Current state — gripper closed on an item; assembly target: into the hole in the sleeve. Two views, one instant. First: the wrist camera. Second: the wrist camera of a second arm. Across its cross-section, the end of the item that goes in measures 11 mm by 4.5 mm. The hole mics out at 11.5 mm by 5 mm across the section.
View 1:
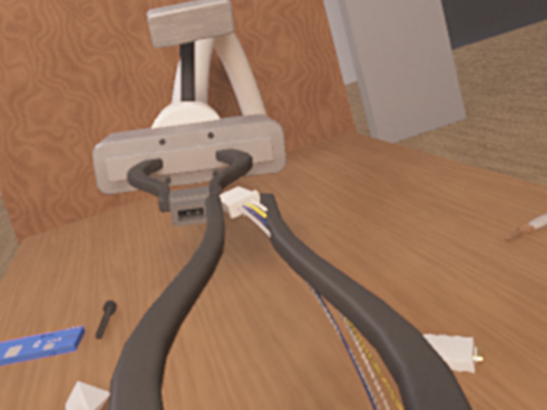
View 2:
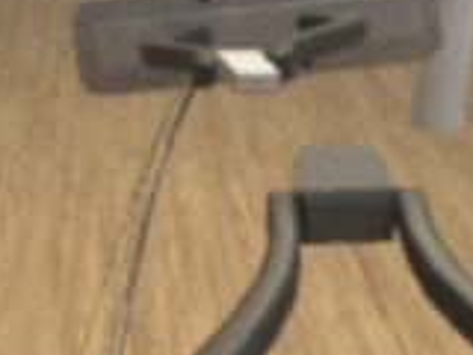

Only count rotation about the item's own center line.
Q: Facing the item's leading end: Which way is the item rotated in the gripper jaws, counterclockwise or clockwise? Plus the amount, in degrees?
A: clockwise, 16°
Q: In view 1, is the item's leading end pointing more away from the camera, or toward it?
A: away
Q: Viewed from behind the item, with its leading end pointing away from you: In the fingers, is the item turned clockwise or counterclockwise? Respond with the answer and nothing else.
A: counterclockwise
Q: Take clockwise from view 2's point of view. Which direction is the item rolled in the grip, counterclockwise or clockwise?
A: clockwise
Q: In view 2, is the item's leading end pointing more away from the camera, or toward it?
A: toward
